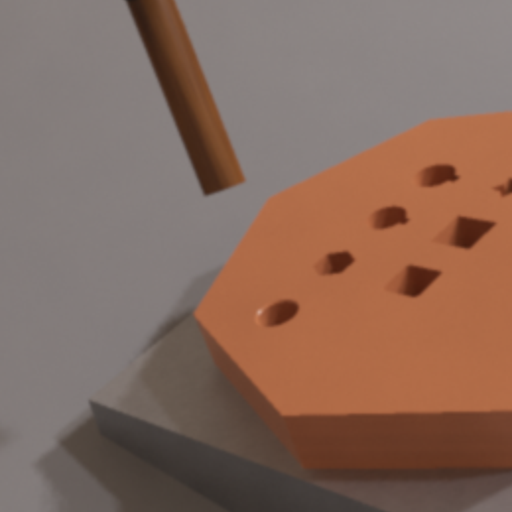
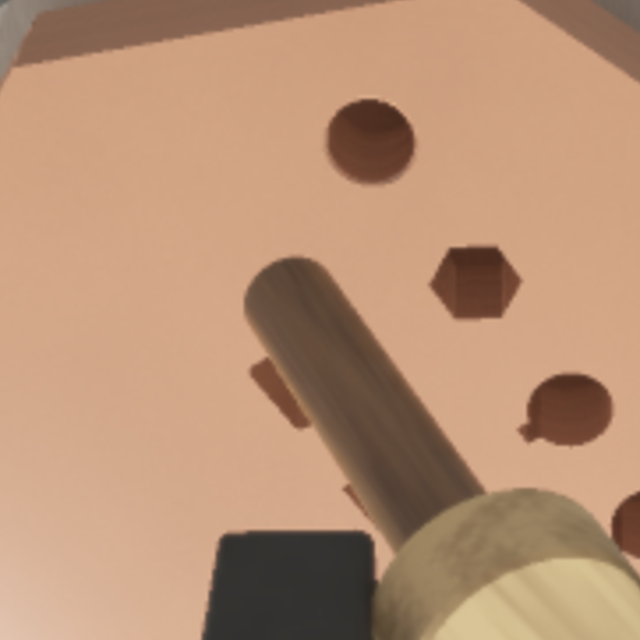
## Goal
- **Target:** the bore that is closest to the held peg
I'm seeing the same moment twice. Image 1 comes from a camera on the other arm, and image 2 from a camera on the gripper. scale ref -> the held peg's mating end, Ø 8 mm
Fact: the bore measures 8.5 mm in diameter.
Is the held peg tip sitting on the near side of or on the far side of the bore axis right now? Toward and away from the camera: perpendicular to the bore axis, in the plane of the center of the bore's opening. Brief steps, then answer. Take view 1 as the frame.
View 1: tip at [225, 188], bore at [277, 312]
View 2: tip at [290, 300], bore at [370, 142]
Let g be the gap along the axis, d the offset away from view 1's camera, and s the offset to the right in view 1
s ≈ -0.7 mm
In view 1 it looks 24.3 mm out along the axis: 0.85 g + 0.52 d = 24.3
In view 2 it looks -5.3 mm across the axis (right is positive): 1.0 d + 0.09 s = -5.3
Solving: g = 31.8 mm, d = -5.2 mm
Answer: near side
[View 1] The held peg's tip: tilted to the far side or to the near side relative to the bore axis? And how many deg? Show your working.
If it were straight, the held peg would be seen about 65° from end-on
It's seen about 88° from end-on
Its back end leans 88 - 65 = 23° to the far side, so its tip points to the near side
Answer: 23° to the near side
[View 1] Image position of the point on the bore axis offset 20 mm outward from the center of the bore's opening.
[244, 228]
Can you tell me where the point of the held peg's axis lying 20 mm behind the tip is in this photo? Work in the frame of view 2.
[374, 425]
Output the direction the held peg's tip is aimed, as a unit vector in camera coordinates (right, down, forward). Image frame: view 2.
[-0.42, -0.60, 0.68]
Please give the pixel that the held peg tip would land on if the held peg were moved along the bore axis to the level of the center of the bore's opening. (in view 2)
[315, 132]
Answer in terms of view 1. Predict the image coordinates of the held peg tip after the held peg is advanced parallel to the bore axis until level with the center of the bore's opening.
[278, 327]
